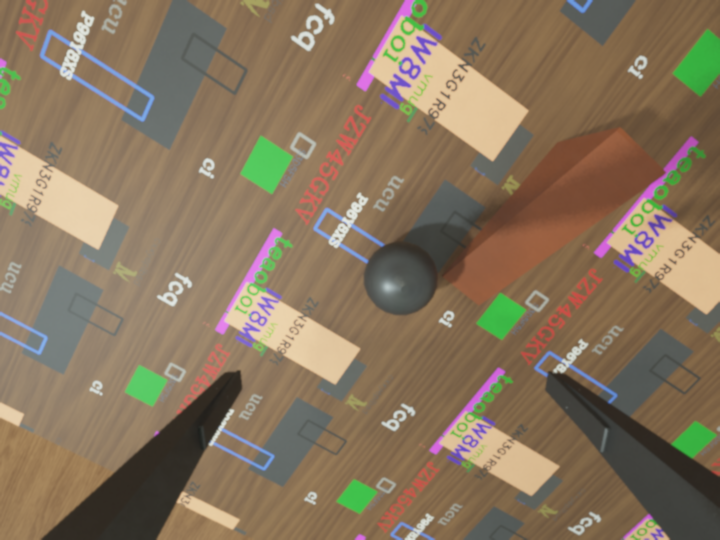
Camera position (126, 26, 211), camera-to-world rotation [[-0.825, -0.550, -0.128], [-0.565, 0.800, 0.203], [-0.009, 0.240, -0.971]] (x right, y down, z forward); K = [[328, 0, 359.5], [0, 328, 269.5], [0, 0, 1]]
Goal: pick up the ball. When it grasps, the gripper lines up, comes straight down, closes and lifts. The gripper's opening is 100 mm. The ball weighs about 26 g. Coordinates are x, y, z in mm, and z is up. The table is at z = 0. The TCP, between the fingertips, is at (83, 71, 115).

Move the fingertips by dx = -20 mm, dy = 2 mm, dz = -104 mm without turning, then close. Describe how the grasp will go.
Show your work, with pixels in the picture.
Open fingertips: (325, 306) and (480, 306)
Their height above the table: 11 mm
Way in: clear.
The fingers overlap it by 23 mm from their tips.
They only catch its edge, so the first finger pushes it aside.
Answer: A finger catches its edge, and pushes it aside.
